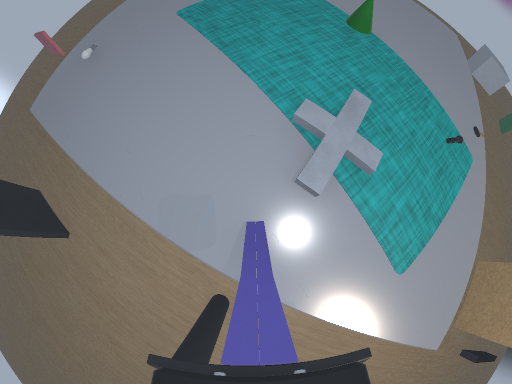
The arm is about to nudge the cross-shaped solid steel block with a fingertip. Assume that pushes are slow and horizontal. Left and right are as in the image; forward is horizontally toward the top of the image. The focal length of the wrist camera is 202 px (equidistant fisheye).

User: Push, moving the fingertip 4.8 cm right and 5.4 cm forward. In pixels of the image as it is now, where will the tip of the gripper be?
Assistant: (308, 163)

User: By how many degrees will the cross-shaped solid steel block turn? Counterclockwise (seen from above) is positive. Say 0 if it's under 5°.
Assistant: 0

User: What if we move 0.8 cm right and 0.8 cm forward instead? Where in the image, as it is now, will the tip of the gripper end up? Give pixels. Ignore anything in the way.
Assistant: (265, 215)

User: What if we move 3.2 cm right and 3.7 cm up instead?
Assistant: (303, 224)

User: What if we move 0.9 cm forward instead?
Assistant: (255, 215)

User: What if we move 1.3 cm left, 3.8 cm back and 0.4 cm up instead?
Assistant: (239, 271)
